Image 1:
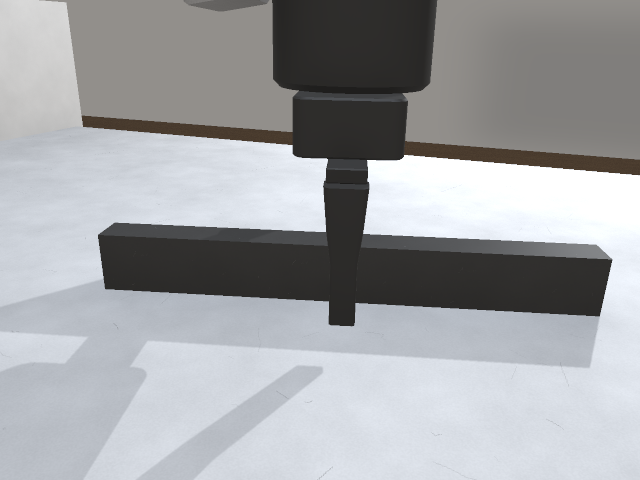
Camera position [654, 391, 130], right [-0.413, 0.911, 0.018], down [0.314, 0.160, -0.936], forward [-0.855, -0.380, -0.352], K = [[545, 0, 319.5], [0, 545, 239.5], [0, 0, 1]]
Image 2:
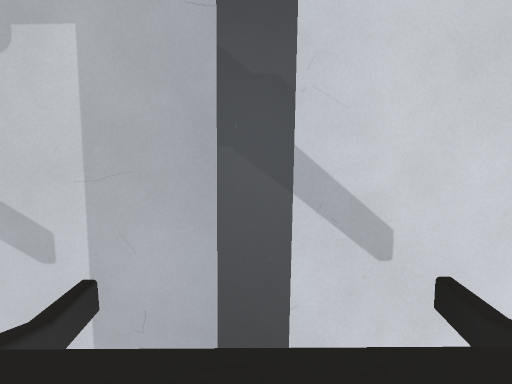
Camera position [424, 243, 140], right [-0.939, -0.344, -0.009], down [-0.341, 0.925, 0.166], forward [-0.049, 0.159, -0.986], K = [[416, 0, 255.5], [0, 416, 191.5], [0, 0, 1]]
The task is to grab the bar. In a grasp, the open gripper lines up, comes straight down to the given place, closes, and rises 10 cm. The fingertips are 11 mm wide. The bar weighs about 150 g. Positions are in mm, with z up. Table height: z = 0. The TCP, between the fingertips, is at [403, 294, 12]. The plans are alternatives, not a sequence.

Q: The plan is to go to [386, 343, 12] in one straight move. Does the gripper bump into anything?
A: No.

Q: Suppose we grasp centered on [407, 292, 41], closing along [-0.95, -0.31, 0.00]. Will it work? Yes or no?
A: No

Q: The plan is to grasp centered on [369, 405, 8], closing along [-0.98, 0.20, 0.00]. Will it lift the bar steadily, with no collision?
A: No.

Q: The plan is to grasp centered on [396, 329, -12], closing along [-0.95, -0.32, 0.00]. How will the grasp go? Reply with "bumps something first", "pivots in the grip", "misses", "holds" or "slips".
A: bumps something first

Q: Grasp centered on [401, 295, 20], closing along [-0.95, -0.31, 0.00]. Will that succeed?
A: Yes

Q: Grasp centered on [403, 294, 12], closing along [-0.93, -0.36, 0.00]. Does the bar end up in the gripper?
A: Yes.

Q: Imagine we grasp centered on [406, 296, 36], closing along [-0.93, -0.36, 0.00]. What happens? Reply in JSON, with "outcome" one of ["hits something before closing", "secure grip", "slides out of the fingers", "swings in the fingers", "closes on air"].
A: {"outcome": "closes on air"}

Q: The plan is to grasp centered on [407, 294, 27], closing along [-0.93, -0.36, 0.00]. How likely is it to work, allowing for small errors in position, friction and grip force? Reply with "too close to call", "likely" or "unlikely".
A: likely

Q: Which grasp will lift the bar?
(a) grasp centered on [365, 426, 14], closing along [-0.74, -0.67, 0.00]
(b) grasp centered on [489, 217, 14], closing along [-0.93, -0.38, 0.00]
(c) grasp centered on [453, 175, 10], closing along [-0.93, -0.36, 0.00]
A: (c)
